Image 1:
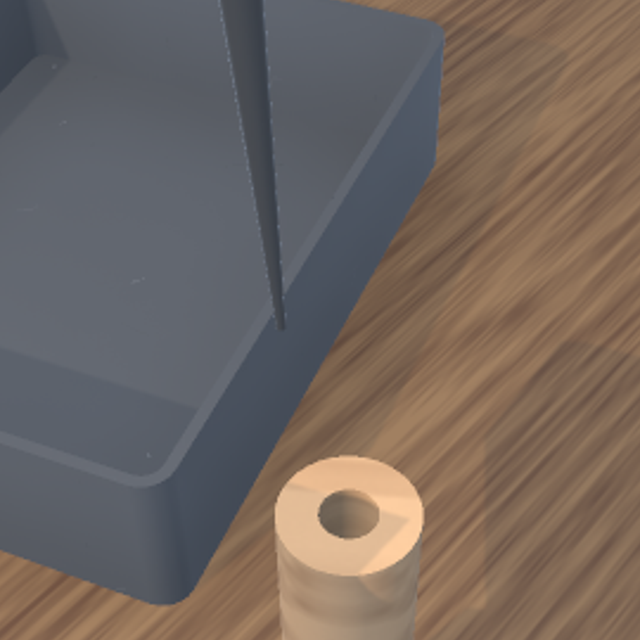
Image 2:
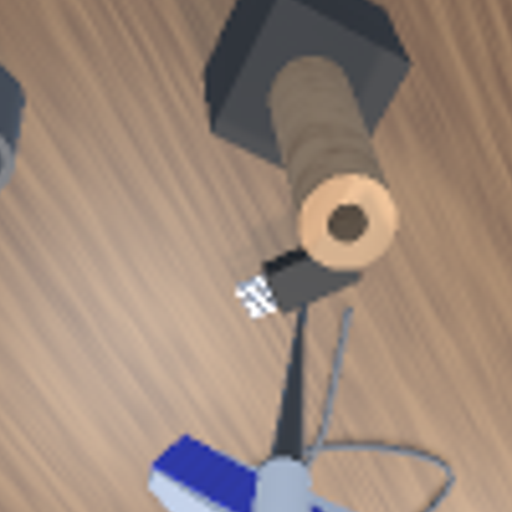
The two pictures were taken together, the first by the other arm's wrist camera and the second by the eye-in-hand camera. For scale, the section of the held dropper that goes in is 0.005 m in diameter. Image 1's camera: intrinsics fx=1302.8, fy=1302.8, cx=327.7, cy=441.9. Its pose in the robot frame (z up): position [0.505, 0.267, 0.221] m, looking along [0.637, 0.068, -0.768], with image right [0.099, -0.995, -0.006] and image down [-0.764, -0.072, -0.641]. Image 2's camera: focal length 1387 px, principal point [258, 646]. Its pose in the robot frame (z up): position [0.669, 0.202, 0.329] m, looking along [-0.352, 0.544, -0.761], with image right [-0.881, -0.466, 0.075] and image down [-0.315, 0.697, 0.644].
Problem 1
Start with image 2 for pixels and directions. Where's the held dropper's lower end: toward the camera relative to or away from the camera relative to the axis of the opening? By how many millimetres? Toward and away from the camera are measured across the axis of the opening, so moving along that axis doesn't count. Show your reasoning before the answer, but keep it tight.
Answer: Image 2: tip at [303, 304], opening at [347, 223]
Image 1: tip at [281, 327], opening at [348, 513]
Let g be the gap along the axis, d the offset away from image 2's camera, and s the offset to the right in image 2
s ≈ -10.5 mm
In image 2 it looks 9.7 mm out along the axis: 0.42 g + 0.91 d + 0.05 s = 9.7
In image 1 it looks 19.4 mm out along the axis: 0.6 g - 0.5 d - 0.63 s = 19.4
Solving: g = 22.2 mm, d = 1.0 mm
Final answer: 1.0 mm away
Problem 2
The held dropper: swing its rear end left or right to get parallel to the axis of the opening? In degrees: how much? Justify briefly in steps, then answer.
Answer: Tip at [303, 304]
50 mm back along its center line: [284, 477]
If it were straight, that would be at [340, 474]
The difference has a component of 54.2 px left
At about 7.47 px/mm, that's 54.2 / 7.47 = 7.3 mm
Its rear end leans asin(7.3 / 50) = 8° that way, so its tip points right
Final answer: 8° right
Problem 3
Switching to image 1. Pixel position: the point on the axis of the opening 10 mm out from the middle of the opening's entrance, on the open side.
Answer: [349, 458]
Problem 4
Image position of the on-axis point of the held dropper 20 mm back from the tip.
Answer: [260, 159]
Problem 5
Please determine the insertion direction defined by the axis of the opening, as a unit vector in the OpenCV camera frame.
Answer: [0.01, 0.64, 0.77]
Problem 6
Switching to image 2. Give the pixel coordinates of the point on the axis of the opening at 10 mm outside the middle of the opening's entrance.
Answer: [355, 248]
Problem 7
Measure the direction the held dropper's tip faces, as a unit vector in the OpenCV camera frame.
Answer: [0.07, -0.65, 0.75]
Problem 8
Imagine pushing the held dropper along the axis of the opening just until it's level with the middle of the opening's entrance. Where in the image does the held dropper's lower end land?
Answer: [290, 245]
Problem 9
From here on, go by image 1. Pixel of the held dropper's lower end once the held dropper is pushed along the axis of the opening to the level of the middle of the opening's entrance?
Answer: [287, 461]
